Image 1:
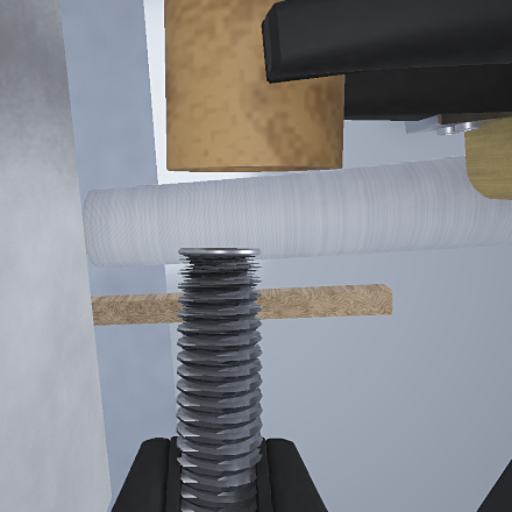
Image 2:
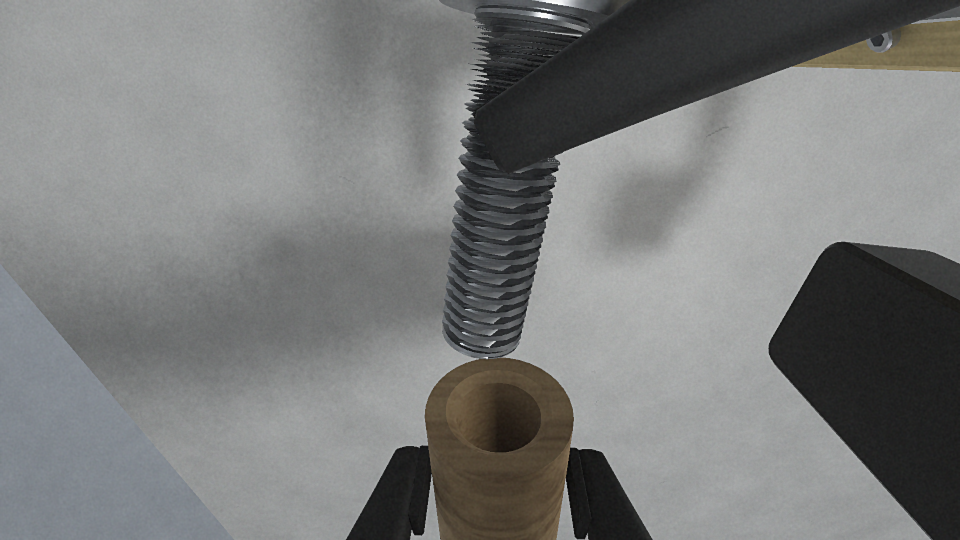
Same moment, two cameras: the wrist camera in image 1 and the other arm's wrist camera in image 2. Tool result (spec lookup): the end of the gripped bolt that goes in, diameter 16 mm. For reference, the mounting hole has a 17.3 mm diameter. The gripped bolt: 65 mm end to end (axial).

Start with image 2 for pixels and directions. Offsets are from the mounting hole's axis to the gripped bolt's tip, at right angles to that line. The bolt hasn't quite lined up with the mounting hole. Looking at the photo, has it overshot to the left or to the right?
It has overshot to the left.
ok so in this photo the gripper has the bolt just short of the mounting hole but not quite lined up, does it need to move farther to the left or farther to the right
farther to the right
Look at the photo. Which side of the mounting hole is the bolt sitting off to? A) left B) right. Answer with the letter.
A
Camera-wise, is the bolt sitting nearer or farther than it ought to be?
farther
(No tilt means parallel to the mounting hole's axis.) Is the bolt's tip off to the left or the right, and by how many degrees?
The left, 8.4°
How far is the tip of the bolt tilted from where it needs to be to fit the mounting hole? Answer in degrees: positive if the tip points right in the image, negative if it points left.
-8.4°
